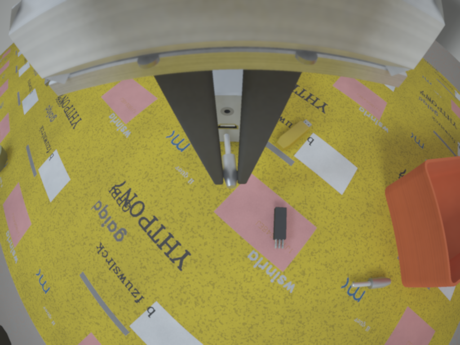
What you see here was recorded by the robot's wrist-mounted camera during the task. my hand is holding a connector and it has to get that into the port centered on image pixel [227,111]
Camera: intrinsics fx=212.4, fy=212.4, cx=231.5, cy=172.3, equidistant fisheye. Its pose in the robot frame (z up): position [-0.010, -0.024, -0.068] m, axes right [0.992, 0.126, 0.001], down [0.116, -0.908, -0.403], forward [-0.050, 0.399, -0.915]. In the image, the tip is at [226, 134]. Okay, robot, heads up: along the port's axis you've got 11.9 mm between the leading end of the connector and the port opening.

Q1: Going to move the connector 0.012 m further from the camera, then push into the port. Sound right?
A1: Not yet. That move goes the wrong way. Tilt the connector's rear end 6° to the left, pivoting on its tip. Move the connector 0.012 m nearer to the camera. Then slide it straight in.
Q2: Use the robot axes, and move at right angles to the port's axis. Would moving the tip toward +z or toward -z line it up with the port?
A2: +z
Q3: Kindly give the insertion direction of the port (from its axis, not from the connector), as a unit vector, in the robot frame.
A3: [-0.11, 0.99, 0.00]
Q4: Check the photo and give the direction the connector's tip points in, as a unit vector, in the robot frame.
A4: [-0.22, 0.98, 0.00]
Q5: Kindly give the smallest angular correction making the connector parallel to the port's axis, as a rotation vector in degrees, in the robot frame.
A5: [0, 0, -6]
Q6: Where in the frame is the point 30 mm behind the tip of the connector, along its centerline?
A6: [230, 173]
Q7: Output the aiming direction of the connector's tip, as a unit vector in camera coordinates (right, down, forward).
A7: [-0.09, -0.91, 0.40]
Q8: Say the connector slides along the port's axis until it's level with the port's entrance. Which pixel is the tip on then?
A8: [227, 121]
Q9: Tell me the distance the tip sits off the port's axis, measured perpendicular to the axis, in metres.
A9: 0.012 m
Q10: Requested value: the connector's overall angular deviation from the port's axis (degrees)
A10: 6°
